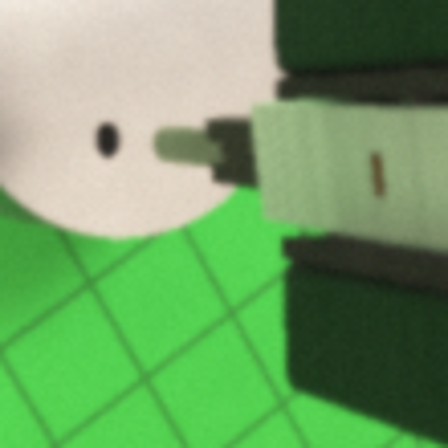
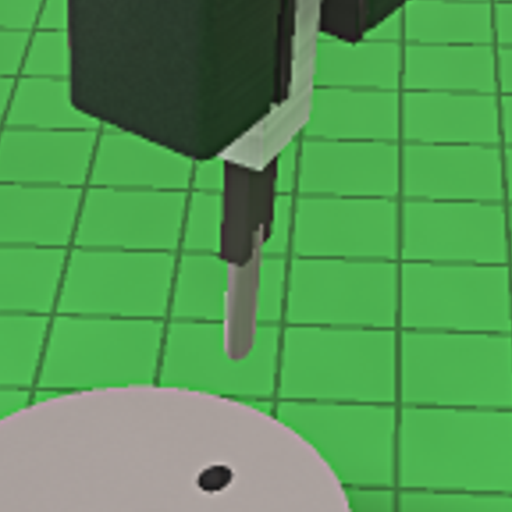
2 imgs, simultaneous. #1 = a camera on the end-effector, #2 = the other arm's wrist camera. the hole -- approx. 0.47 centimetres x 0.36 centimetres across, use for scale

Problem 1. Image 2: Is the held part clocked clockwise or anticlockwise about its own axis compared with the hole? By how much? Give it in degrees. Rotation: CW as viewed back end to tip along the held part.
Hard to tell from this view: probably between 16° clockwise and 15° anticlockwise. I'd look again from closer, or from another side.

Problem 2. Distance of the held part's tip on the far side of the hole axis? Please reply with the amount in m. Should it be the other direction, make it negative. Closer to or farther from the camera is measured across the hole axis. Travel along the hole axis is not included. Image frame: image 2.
-0.002

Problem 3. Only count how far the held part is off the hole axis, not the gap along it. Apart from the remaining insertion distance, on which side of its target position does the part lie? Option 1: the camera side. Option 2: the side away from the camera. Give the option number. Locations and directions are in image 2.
1

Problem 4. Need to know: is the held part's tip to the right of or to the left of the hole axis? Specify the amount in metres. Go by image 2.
0.003 m right

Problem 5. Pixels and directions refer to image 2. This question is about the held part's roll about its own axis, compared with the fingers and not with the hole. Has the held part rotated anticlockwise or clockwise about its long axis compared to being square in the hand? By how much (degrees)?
Hard to tell from this view: somewhere between 10° clockwise and 20° anticlockwise. I'd look again from closer, or from another side.

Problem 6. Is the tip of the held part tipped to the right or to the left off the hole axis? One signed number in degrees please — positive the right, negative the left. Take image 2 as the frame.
-4

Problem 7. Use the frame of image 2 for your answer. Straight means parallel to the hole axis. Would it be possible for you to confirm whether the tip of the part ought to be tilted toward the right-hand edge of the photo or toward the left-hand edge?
It ought to be tilted toward the right-hand edge.
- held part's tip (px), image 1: [161, 143]
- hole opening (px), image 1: [107, 140]
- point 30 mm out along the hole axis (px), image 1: [235, 142]
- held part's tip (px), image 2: [238, 352]
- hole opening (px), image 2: [215, 478]
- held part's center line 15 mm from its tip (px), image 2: [246, 237]
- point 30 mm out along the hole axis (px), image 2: [210, 266]
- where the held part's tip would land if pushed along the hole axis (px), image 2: [239, 489]
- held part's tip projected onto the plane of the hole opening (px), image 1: [83, 141]

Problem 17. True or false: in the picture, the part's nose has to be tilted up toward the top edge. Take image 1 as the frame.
False

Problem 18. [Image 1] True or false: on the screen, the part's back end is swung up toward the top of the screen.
False
